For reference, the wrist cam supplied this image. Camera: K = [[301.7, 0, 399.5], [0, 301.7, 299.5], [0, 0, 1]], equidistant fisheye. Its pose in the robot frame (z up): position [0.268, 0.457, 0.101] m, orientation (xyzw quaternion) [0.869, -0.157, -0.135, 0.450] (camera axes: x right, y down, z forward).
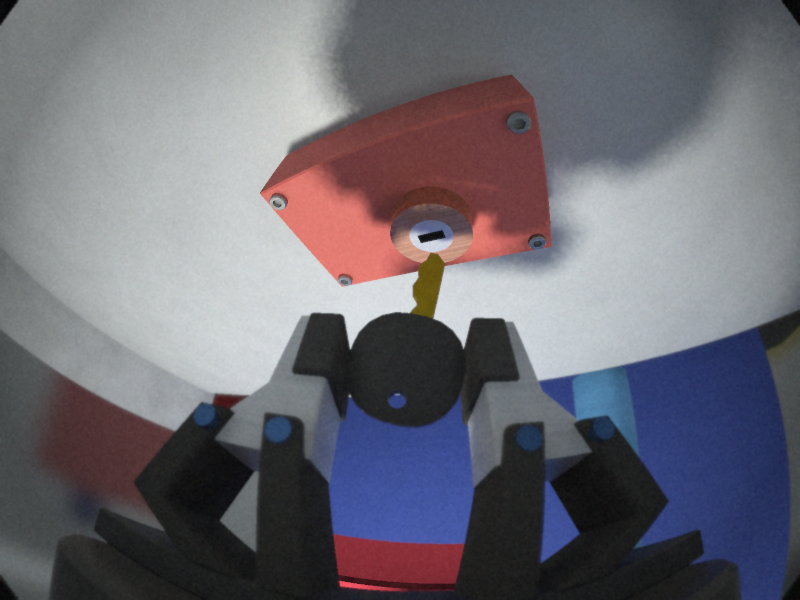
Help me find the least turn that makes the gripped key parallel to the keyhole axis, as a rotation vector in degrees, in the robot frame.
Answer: [1, 9, 0]

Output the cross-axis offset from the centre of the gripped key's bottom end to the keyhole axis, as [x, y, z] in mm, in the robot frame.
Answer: [-0.4, 1.6, 0.0]

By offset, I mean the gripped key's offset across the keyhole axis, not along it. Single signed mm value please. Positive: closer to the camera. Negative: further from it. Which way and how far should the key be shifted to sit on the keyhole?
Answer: 1.4

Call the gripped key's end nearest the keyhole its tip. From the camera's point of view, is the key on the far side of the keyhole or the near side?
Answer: The far side

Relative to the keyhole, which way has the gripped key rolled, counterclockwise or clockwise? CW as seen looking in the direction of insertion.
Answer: Clockwise

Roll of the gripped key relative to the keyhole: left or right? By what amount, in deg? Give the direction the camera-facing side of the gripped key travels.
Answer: Right, 23°

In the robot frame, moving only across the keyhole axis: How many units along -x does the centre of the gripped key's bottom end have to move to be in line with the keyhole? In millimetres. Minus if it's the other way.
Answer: 0.4

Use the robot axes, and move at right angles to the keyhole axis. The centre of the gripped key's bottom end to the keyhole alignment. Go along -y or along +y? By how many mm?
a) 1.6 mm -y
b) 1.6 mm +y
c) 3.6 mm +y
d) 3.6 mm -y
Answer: b

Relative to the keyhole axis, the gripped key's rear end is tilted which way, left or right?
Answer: Left

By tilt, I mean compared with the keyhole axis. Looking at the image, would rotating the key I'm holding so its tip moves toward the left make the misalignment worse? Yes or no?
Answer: No

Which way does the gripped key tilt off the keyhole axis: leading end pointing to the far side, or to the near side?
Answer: Near side

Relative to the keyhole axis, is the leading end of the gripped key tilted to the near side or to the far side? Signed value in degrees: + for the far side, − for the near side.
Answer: -3

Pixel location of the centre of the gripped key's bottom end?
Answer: (433, 256)

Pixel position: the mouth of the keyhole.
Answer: (431, 236)

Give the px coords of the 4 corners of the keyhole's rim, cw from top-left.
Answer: (417, 235), (442, 229), (445, 237), (420, 243)

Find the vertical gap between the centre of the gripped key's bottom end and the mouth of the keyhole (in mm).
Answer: 6.7 mm

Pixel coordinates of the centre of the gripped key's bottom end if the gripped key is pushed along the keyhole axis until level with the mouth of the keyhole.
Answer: (434, 240)

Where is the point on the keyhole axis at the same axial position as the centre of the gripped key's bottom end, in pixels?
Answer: (430, 252)
